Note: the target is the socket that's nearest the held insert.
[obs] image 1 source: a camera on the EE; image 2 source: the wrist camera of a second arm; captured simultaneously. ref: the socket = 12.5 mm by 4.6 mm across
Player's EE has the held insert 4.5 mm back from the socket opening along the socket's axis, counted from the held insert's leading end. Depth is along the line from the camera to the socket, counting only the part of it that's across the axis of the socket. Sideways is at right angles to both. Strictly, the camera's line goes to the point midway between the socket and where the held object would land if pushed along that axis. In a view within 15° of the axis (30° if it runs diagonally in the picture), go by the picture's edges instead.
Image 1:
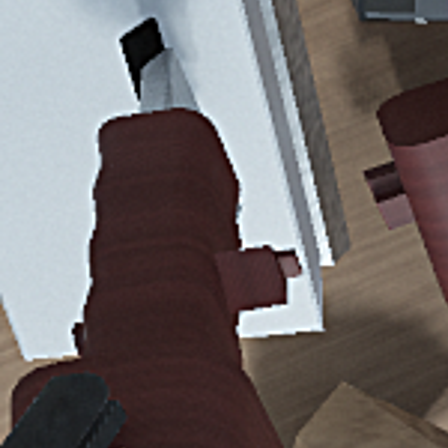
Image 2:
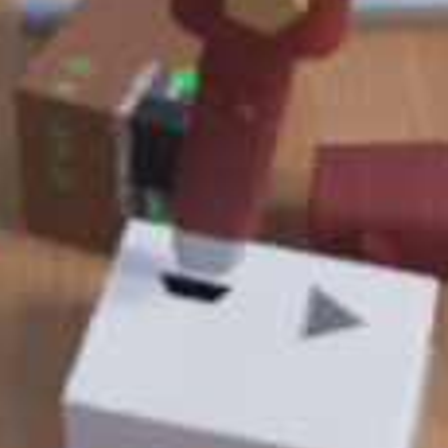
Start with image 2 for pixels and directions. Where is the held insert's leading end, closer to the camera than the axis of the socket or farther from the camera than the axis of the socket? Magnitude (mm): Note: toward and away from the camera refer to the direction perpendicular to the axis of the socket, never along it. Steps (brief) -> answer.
Image 2: tip at (205, 262), socket at (194, 289)
Image 1: tip at (173, 94), socket at (149, 69)
Let g be the gap along the axis, d the offset away from image 2's camera, and s the offset to the right in image 2
s ≈ 1.9 mm
In image 2 it looks 4.3 mm out along the axis: 0.61 g + 0.79 d = 4.3
In image 1 it looks 2.0 mm out along the axis: 0.4 g - 0.57 d + 0.72 s = 2.0
Solving: g = 4.4 mm, d = 2.0 mm
So: 2.0 mm farther
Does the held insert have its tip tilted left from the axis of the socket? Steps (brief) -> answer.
Tip at (205, 262)
50 mm back along its center line: (250, 49)
If it were straight, that would be at (200, 35)
The difference has a component of 49.6 px right
At about 7.32 px/mm, that's 49.6 / 7.32 = 6.8 mm
Its rear end leans asin(6.8 / 50) = 8° that way, so its tip points left
So: Yes
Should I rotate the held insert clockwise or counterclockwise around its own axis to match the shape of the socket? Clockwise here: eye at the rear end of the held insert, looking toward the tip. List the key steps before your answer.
Across its tip, its midline runs from (169, 255) to (240, 269)
Matched to the socket, that would run from (170, 252) to (239, 272)
So it's rolled about 6° counterclockwise
So: Clockwise
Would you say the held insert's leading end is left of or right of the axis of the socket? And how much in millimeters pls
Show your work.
Tip at (205, 262), socket at (194, 289)
Gap along the axis ≈ 4.5 mm
Pushed straight in, it lands at (205, 279)
Its miss has a component of 11.6 px right
Scale that way ≈ 6.18 px/mm
Offset = 11.6 / 6.18 = 1.9 mm
So: 1.9 mm right
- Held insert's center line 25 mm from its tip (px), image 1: (169, 220)
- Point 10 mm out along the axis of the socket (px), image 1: (144, 105)
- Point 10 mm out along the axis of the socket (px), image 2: (193, 251)
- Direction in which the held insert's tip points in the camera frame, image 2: [-0.17, 0.58, 0.79]
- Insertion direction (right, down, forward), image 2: [-0.04, 0.62, 0.78]
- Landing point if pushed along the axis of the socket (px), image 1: (175, 78)
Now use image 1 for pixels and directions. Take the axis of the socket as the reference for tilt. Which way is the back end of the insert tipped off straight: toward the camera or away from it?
The back end is tipped away from the camera.
